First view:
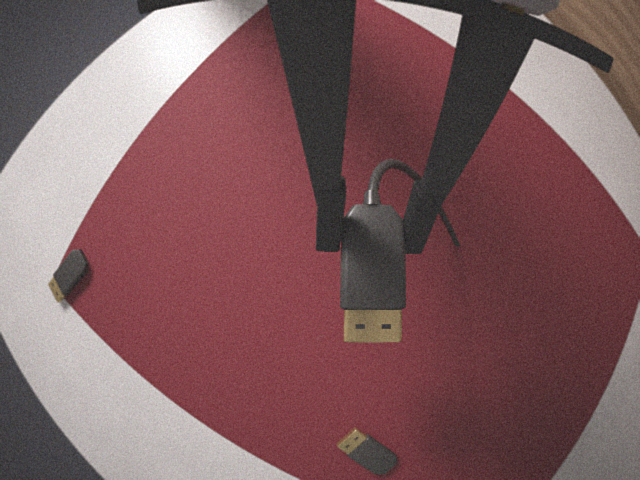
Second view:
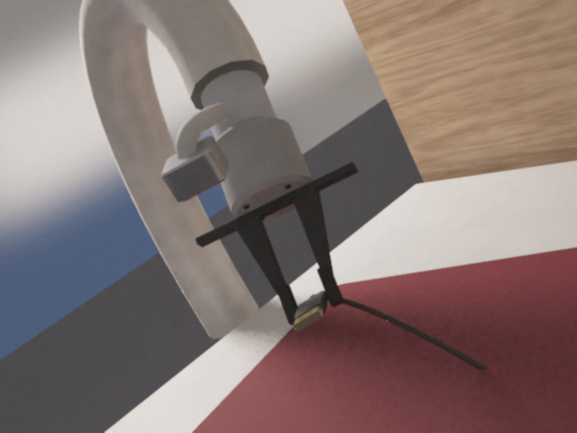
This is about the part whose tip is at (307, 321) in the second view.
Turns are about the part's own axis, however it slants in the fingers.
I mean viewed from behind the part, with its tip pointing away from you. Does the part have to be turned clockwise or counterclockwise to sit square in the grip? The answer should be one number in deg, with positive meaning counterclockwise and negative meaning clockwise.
7
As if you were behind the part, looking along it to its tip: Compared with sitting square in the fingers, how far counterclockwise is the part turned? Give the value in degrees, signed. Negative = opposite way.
-7
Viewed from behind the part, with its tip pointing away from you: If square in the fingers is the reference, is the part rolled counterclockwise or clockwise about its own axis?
Clockwise
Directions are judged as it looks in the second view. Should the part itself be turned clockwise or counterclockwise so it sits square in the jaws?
Clockwise
